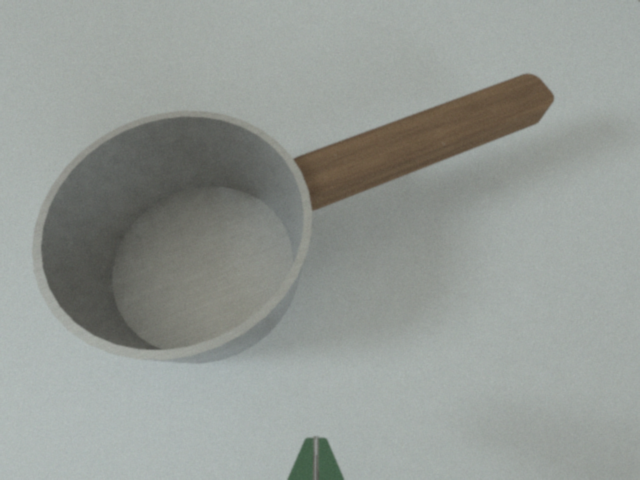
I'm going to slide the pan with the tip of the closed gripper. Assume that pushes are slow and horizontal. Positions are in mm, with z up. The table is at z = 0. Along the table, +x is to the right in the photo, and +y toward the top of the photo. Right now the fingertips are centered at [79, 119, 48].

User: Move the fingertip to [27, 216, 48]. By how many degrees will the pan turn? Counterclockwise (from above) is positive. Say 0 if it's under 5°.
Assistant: 0
